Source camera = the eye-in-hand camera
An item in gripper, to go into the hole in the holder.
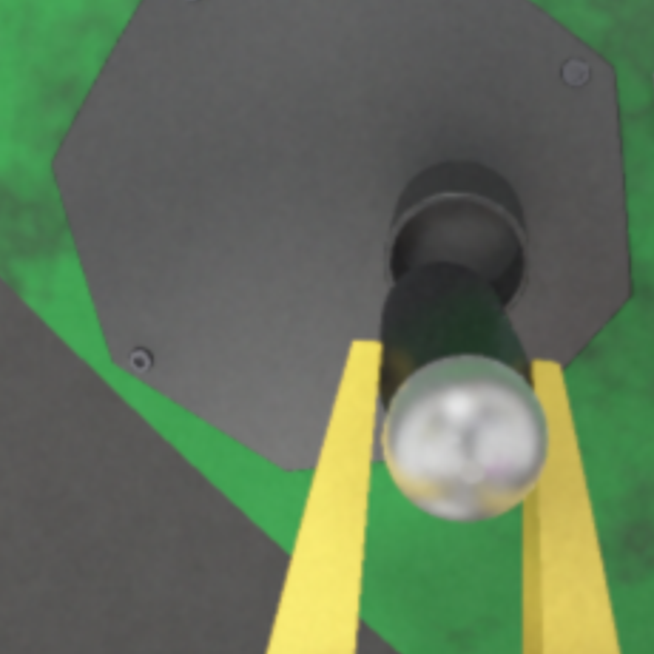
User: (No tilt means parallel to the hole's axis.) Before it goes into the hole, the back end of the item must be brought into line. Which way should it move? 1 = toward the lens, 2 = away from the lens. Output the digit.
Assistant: 2
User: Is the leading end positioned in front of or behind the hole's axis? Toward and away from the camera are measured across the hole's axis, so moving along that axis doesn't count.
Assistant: Behind
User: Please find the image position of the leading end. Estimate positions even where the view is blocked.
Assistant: x=441, y=320
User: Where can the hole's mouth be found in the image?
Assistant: x=457, y=264
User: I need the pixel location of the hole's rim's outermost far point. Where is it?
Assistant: x=453, y=325
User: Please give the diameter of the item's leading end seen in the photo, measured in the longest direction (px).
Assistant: 115 px
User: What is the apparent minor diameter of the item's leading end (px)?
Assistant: 111 px
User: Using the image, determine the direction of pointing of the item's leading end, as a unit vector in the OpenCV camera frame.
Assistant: [-0.04, -0.40, 0.92]
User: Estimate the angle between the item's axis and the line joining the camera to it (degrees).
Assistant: 14°
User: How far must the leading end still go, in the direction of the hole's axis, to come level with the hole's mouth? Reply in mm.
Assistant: 23.1 mm
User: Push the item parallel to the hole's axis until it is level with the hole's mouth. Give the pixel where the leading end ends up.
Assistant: x=445, y=271
